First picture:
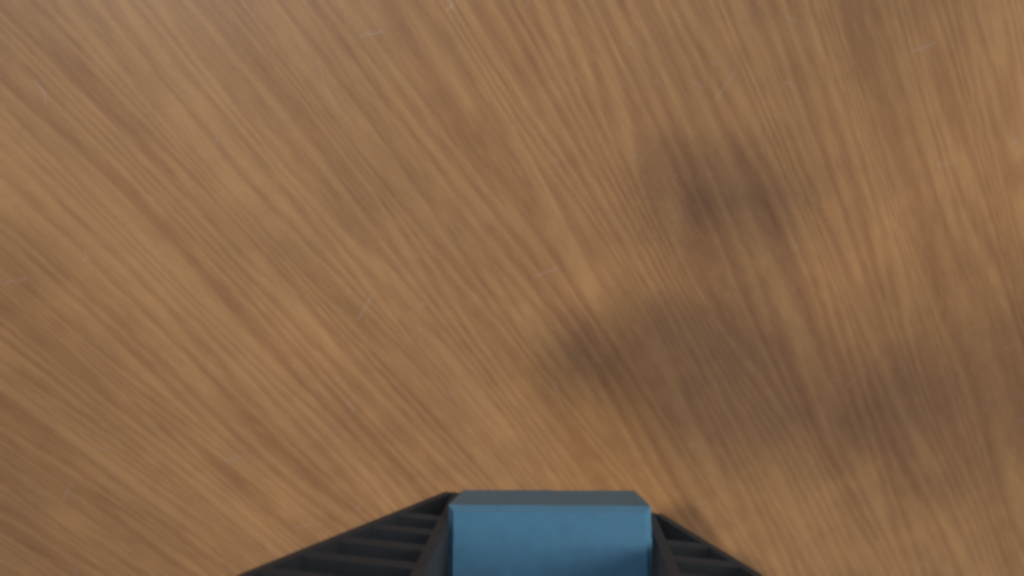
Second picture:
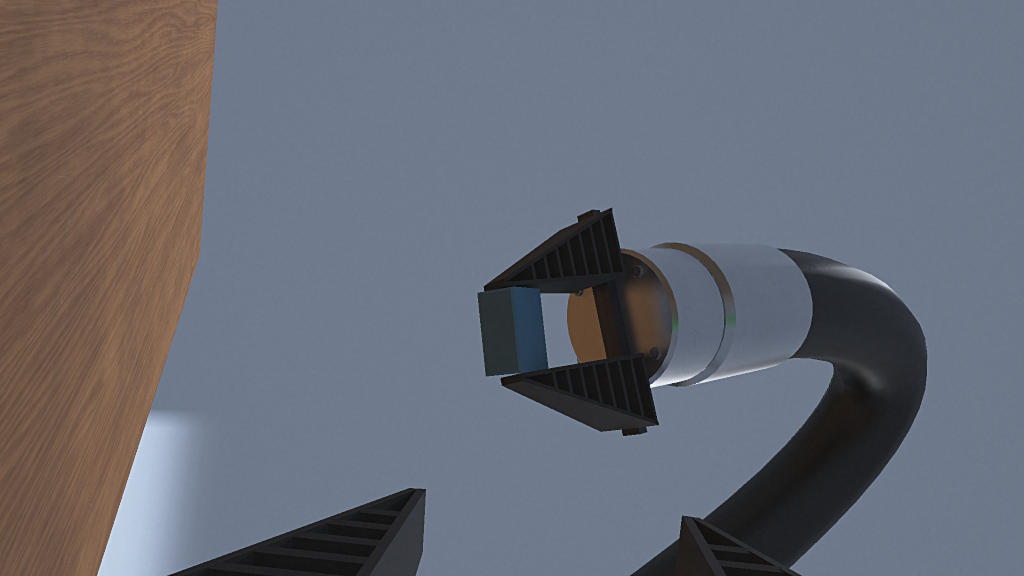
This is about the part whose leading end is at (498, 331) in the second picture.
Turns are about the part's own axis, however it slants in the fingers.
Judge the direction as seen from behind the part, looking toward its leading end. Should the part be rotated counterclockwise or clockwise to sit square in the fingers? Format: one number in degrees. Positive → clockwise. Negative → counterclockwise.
5

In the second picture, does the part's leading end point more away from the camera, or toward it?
Toward

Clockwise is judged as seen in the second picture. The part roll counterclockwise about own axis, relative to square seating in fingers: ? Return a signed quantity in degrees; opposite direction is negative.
-5

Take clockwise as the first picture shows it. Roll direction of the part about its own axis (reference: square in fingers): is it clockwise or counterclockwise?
Counterclockwise

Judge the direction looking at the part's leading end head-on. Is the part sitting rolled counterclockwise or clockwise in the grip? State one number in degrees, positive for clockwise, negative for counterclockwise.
5
